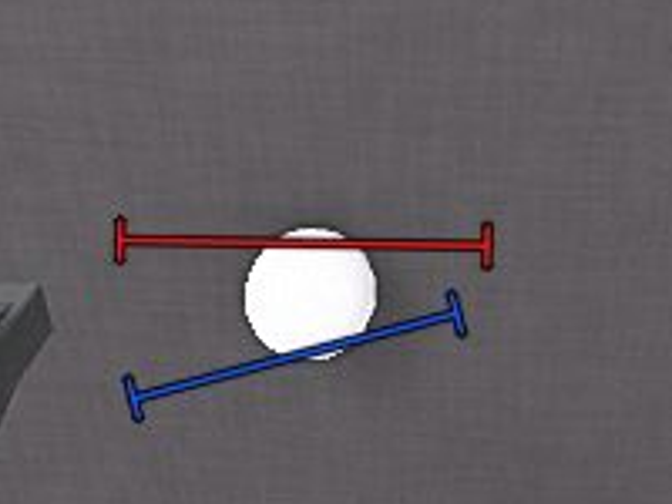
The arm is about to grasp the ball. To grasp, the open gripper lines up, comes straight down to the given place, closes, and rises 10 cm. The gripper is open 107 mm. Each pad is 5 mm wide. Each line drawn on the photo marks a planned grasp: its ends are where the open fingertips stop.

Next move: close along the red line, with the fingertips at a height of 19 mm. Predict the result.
It slips out as the fingers close.
